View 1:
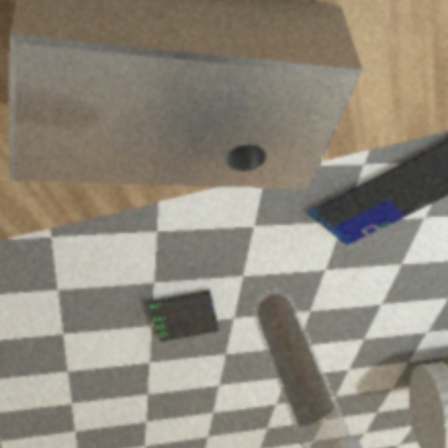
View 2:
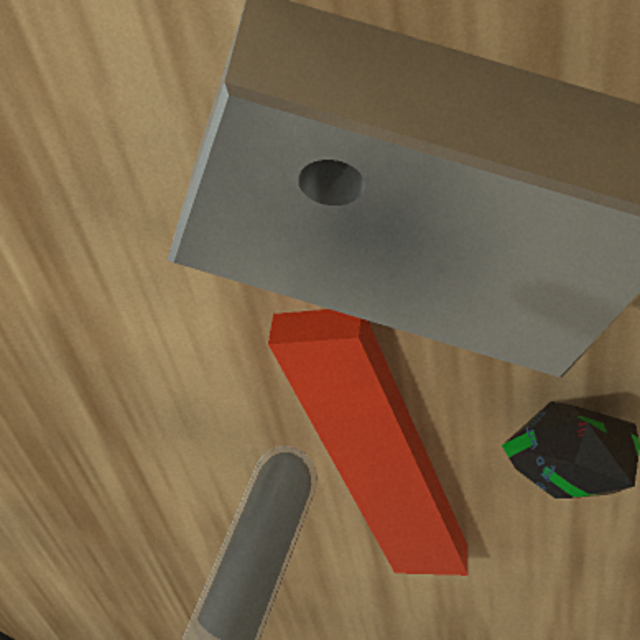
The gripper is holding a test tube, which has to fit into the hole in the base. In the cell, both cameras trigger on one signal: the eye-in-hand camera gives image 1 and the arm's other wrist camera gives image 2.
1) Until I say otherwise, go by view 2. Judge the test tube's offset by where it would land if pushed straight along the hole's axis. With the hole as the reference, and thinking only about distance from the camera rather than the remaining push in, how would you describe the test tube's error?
Further from the camera than the target
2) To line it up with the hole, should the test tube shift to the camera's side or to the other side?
the camera's side
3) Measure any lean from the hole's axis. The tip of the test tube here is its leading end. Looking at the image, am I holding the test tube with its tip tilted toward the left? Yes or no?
No
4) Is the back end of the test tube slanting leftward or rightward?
It slants leftward.
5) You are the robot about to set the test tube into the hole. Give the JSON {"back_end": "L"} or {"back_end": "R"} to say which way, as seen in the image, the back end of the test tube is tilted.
{"back_end": "L"}
